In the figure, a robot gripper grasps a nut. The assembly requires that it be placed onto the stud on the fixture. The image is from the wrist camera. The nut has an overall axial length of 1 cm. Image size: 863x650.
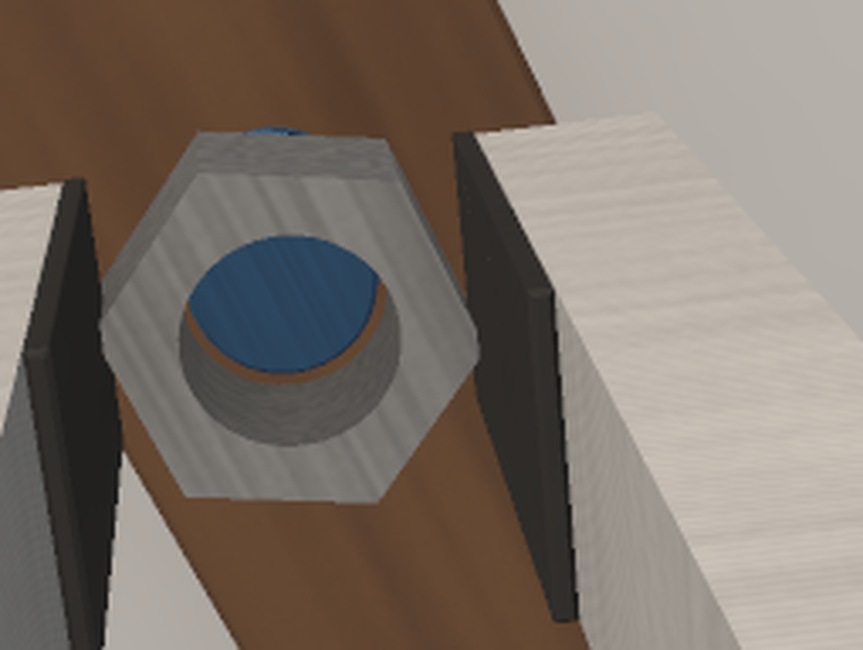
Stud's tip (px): x=283, y=287
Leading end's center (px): x=283, y=287
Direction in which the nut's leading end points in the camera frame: [-0.04, -0.31, 0.95]
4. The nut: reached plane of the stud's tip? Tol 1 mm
Yes
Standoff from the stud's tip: 0 mm
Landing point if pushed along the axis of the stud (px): x=283, y=287
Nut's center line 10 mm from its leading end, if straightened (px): x=290, y=341
